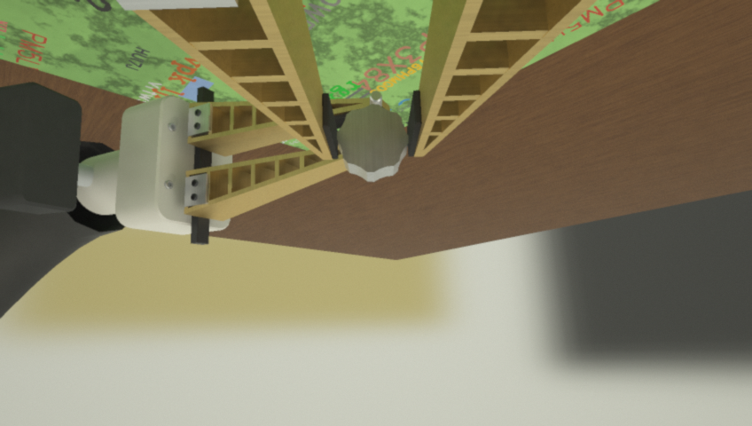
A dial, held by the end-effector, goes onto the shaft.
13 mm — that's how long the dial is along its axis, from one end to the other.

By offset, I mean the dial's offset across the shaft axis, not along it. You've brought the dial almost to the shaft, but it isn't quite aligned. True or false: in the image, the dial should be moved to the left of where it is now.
False
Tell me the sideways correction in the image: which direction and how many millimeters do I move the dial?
Right, 1.2 mm
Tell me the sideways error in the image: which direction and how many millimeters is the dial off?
Left, 1.2 mm
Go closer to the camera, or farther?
Farther.
